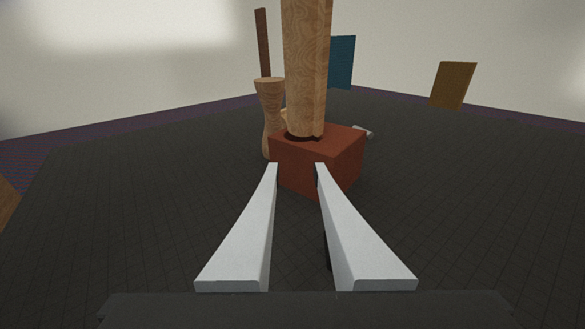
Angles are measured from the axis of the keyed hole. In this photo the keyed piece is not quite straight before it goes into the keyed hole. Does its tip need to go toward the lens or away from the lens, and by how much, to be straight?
Toward the lens, 11°
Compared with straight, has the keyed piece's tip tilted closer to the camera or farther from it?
Farther from the camera.
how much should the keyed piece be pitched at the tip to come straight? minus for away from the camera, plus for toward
+11°
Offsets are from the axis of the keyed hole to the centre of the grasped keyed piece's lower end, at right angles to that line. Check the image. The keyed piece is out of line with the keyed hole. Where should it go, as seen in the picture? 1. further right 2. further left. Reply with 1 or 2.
2
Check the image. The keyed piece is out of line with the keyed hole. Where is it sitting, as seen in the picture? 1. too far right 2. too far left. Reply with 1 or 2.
1
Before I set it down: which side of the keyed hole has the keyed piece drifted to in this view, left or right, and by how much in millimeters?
Right, 2.9 millimeters
